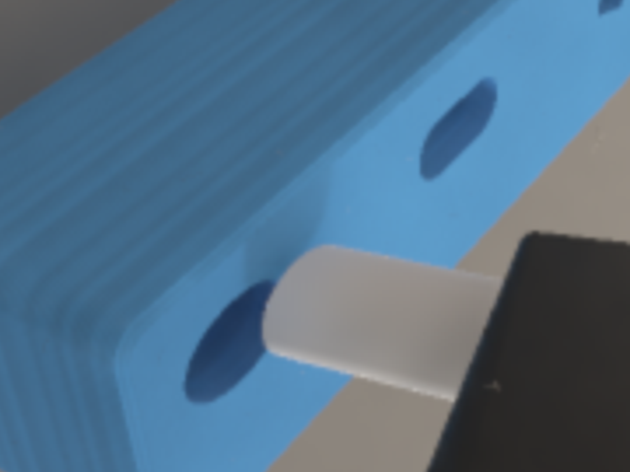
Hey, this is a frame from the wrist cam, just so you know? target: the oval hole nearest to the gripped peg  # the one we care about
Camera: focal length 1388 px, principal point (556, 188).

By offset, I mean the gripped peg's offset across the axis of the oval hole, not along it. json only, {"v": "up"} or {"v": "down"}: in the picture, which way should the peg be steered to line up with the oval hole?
{"v": "down"}

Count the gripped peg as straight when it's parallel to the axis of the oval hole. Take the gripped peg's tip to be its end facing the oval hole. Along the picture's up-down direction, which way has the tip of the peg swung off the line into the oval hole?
Downward

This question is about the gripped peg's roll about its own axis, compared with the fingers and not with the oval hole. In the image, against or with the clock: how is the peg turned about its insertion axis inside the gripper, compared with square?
against the clock

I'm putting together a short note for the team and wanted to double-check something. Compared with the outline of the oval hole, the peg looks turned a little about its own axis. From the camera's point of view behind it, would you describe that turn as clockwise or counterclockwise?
Counterclockwise

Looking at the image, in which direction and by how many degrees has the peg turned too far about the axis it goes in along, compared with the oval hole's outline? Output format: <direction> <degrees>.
counterclockwise 5

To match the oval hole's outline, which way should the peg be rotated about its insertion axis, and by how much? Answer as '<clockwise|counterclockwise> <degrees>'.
clockwise 5

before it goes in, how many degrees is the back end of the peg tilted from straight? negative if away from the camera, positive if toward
+13°

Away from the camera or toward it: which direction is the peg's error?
Away from the camera.
